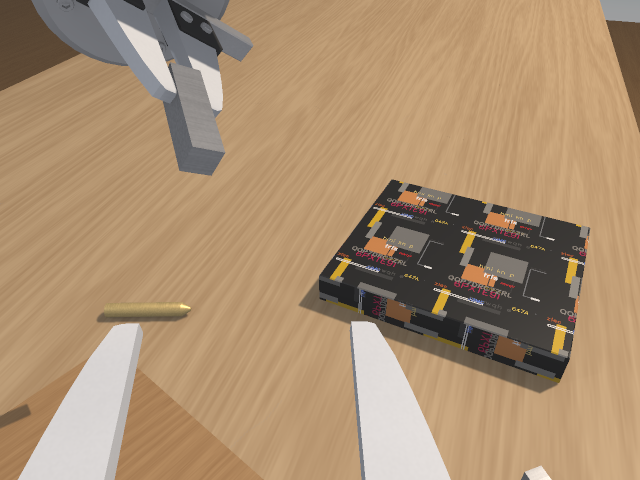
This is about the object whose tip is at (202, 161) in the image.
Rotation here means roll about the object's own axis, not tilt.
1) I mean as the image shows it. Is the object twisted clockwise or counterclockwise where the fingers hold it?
counterclockwise
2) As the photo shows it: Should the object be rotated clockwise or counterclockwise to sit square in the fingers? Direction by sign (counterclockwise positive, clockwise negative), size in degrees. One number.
-13
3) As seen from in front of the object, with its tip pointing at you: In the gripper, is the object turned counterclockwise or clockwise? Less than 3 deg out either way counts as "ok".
counterclockwise
